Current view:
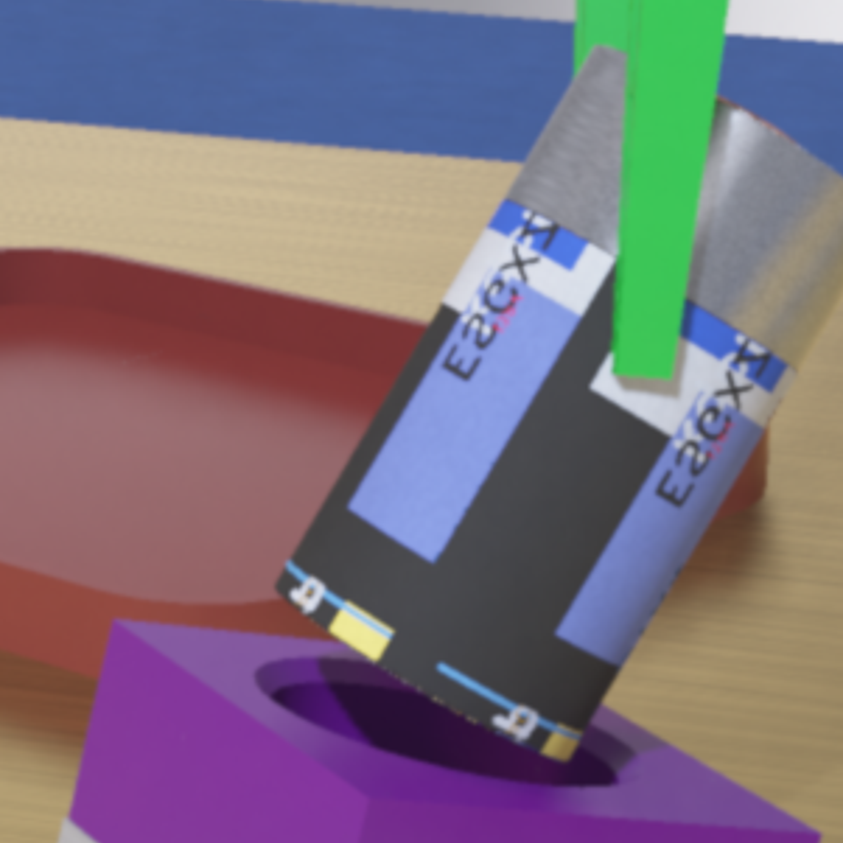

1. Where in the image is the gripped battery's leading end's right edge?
(565, 762)
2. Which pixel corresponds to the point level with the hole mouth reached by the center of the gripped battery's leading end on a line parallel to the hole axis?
(406, 725)
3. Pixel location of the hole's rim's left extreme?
(274, 676)
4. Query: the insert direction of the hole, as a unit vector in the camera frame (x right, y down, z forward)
[-0.23, 0.96, 0.17]
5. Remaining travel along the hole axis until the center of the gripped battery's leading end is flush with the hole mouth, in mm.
5 mm
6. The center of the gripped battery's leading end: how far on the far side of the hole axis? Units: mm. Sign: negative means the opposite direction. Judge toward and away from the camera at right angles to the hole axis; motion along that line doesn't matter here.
-7
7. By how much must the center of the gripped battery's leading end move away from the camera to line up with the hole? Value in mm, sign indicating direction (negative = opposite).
7
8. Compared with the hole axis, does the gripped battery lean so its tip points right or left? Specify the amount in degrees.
Left, 16.9°
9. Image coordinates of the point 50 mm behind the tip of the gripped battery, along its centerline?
(684, 229)
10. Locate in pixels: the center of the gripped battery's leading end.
(419, 675)
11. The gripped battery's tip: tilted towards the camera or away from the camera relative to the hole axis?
Towards
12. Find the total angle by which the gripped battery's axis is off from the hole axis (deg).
18.7°
